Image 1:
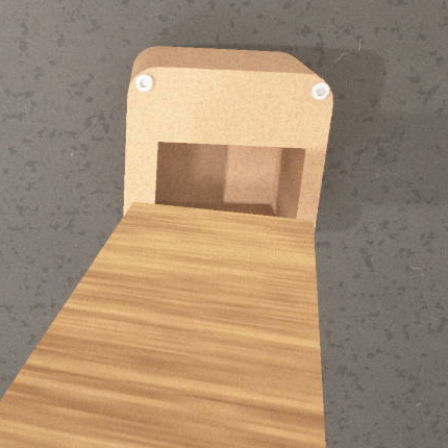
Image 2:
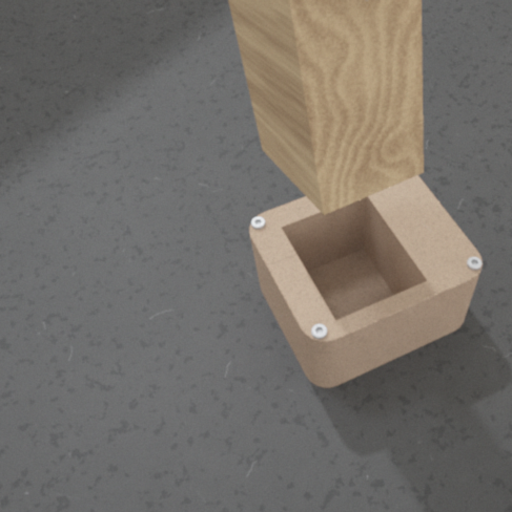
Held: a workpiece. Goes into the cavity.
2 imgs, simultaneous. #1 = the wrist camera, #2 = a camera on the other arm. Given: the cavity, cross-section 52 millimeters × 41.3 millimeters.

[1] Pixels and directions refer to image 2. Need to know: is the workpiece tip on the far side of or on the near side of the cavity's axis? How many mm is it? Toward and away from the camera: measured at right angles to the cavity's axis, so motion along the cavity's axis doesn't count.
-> far side, 6.3 mm

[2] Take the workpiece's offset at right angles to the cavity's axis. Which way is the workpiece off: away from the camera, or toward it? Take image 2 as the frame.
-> away

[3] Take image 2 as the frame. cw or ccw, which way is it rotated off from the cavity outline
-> ccw

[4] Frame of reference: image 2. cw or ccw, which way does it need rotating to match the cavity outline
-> cw

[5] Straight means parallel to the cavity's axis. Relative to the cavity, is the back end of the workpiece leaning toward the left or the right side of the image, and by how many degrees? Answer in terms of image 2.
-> Toward the left side, 6 degrees

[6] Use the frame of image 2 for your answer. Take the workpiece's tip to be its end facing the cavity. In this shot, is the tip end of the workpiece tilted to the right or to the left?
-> It's tilted to the right.

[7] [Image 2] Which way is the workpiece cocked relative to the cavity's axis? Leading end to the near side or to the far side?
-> near side

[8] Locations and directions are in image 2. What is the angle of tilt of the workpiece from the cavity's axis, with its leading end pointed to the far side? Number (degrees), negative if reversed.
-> -12

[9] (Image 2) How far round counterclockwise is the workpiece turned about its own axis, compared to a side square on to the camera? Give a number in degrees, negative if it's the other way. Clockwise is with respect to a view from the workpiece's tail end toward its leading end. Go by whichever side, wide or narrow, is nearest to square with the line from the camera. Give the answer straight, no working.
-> 25
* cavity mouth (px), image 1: (227, 198)
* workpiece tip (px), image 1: (217, 272)
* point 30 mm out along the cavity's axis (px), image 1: (238, 239)
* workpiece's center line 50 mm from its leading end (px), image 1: (184, 402)
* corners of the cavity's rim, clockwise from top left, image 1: (158, 141), (306, 148), (291, 252), (152, 246)
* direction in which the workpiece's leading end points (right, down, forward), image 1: [0.24, -0.29, 0.93]
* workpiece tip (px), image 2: (339, 161)
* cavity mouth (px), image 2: (352, 253)
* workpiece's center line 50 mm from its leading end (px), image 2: (320, 17)
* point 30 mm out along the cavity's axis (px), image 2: (353, 204)
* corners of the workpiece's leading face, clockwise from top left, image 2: (262, 150), (351, 116), (423, 173), (323, 215)
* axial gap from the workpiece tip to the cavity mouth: 45.9 mm
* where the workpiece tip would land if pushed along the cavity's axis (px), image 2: (339, 241)
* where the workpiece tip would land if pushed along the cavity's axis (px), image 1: (204, 202)

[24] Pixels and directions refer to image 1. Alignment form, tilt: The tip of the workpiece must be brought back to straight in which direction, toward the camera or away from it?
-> The tip must be brought back 4° toward the camera.

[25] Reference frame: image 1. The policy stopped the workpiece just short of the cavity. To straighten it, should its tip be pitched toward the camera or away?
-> Its tip should be pitched toward the camera.
